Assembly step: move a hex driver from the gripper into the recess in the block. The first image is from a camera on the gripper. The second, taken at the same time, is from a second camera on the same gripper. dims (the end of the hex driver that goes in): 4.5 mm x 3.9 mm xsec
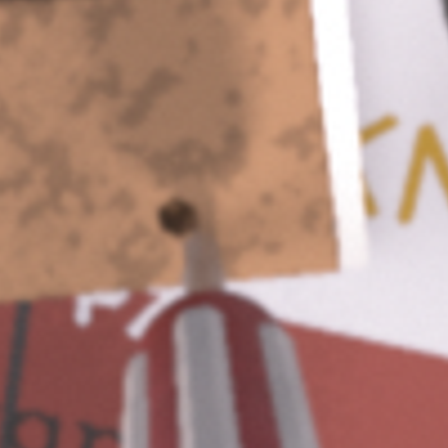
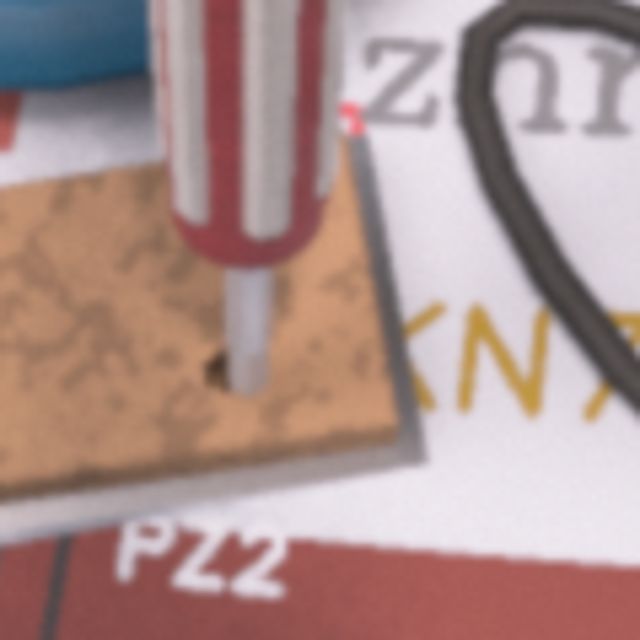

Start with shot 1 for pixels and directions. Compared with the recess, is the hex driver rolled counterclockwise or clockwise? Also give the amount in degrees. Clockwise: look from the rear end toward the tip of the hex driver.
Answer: Unclear from this view: probably between 21 deg clockwise and 8 deg counterclockwise. A closer look or another angle would help.

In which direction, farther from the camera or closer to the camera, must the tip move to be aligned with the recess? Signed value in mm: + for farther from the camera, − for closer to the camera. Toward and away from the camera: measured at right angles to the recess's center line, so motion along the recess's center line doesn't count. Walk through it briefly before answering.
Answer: Shot 1: tip at (201, 250), recess at (177, 217)
Shot 2: tip at (248, 379), recess at (224, 371)
Let g be the gap along the axis, d the offset away from shot 1's camera, and s the offset to the right in shot 1
s ≈ 3.1 mm
In shot 1 it looks 3.1 mm out along the axis: 0.4 g + 0.92 d - 0.02 s = 3.1
In shot 2 it looks -1.5 mm out along the axis: 0.33 g - 0.88 d - 0.35 s = -1.5
Solving: g = 3.7 mm, d = 1.8 mm
Final answer: -1.8

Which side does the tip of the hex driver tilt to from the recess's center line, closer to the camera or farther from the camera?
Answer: Farther

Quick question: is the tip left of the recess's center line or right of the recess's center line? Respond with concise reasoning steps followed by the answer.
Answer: Tip at (201, 250), recess at (177, 217)
Gap along the axis ≈ 3.7 mm
Pushed straight in, it lands at (202, 236)
Its miss has a component of 28.0 px right
Scale that way ≈ 8.98 px/mm
Offset = 28.0 / 8.98 = 3.1 mm
Final answer: Right
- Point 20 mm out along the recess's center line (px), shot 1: (164, 295)
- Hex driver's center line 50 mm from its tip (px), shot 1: (220, 421)
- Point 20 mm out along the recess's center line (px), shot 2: (205, 308)
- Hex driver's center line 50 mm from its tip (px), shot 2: (248, 121)
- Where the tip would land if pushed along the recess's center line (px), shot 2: (250, 389)

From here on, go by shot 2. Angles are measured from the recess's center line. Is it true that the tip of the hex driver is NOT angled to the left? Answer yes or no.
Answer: no

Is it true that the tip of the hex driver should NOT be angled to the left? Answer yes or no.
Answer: yes
